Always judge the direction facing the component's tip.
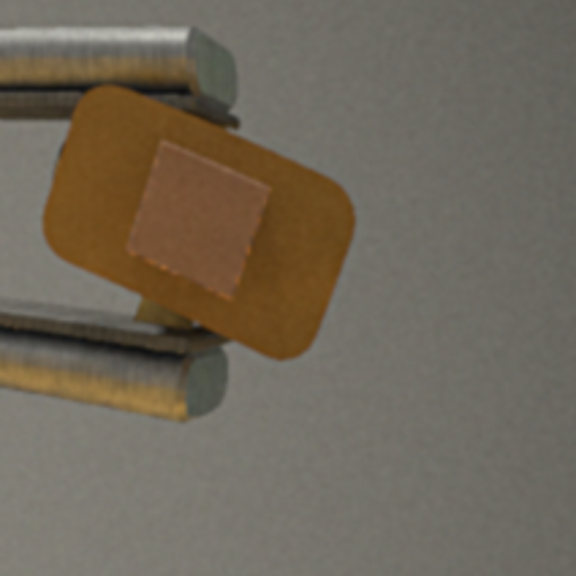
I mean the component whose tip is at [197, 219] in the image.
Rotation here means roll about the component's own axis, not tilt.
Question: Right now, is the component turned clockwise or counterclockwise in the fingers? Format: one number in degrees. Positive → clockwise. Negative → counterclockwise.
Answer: 17.8
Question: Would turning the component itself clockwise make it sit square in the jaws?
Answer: no
